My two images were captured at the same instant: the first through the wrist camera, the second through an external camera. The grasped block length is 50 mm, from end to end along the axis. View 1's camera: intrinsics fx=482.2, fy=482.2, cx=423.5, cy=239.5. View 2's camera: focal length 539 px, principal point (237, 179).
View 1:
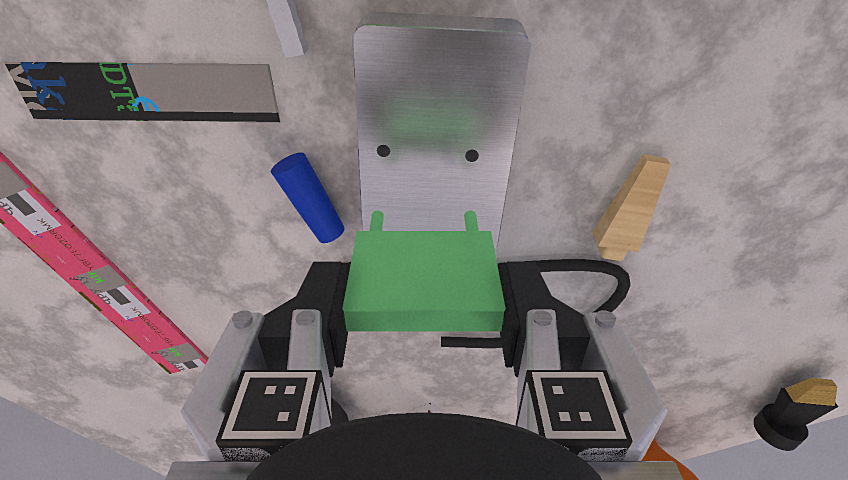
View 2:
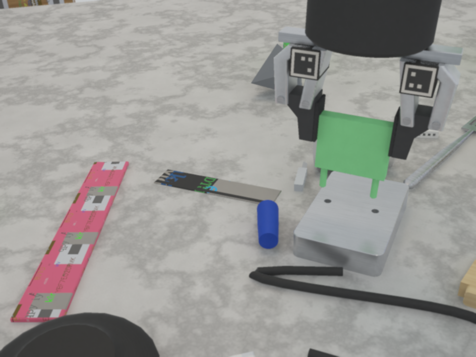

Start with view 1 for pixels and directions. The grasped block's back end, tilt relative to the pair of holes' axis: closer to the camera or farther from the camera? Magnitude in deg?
Closer, 0.3°
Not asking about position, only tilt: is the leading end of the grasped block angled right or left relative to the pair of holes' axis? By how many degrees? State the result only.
Left, 2.5°
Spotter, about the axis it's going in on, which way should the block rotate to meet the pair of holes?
Clockwise
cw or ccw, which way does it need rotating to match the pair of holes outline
cw
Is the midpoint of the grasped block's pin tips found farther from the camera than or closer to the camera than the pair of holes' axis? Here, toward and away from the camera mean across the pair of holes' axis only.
Farther
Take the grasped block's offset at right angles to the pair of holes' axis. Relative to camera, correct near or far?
Near
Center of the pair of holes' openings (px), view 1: (427, 153)
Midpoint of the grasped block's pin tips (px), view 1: (424, 214)
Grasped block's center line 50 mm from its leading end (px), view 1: (424, 321)
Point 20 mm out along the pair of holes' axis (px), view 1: (425, 181)
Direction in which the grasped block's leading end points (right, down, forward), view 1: [0.00, -0.61, 0.79]
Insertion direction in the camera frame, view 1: [0.04, -0.61, 0.79]
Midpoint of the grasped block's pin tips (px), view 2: (347, 191)
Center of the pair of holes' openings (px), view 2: (351, 206)
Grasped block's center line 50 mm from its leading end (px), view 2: (357, 118)
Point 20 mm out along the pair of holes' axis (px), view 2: (353, 180)
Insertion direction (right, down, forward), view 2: [0.04, 0.86, 0.51]
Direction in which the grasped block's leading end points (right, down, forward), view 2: [-0.01, 0.85, 0.52]
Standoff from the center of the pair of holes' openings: 19 mm
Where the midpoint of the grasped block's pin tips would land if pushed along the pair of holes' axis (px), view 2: (345, 216)
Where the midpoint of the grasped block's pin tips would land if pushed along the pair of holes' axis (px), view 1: (426, 185)
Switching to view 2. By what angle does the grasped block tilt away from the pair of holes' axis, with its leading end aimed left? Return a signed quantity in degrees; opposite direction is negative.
+2.5
